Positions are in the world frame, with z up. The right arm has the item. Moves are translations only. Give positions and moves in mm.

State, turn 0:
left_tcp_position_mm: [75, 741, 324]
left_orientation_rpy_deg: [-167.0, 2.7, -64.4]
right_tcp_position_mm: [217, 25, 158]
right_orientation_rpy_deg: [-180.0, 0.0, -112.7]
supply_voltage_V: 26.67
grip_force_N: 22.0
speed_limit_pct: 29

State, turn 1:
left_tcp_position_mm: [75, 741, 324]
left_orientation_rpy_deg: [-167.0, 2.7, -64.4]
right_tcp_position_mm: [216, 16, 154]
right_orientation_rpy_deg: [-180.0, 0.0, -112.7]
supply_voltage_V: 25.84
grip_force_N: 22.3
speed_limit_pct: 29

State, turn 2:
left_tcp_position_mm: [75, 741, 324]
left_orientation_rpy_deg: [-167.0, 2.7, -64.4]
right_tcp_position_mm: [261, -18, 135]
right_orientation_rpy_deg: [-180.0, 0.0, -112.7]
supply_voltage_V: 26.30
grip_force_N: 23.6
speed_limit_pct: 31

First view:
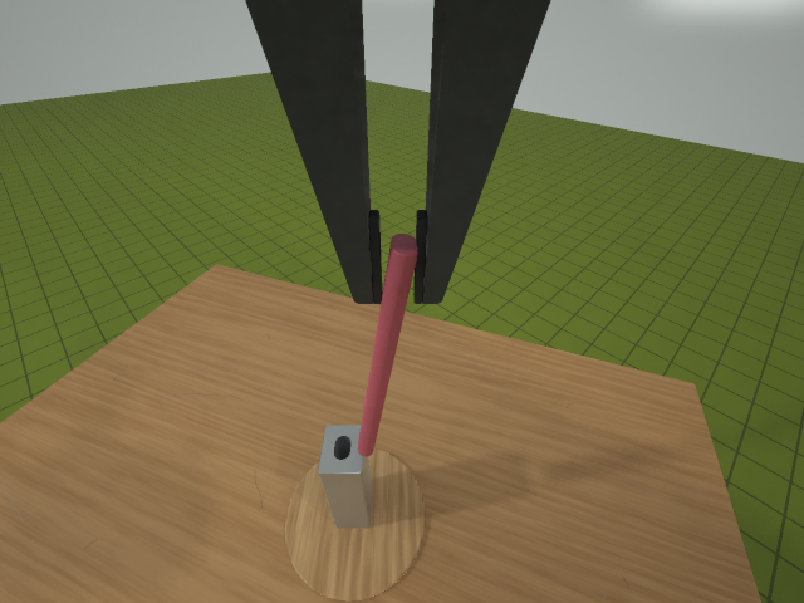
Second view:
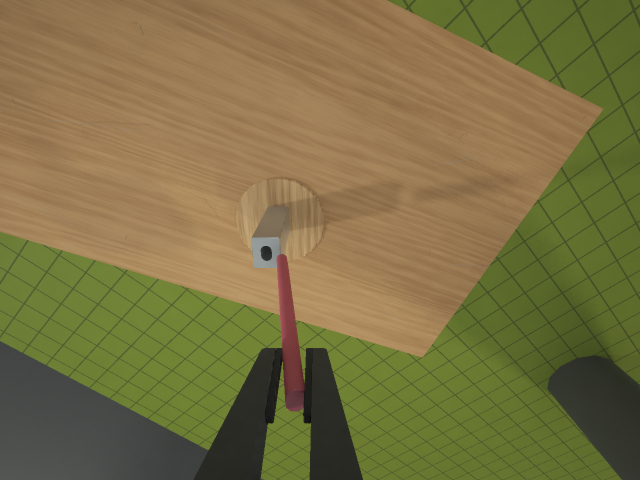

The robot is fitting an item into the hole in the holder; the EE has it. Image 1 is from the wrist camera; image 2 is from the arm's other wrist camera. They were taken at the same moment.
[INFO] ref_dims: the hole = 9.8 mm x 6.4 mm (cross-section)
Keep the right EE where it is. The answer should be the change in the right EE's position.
[0, 0, 0]
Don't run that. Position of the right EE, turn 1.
[216, 16, 154]
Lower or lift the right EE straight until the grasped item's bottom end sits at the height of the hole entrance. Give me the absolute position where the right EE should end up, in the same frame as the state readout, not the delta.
[261, -18, 129]
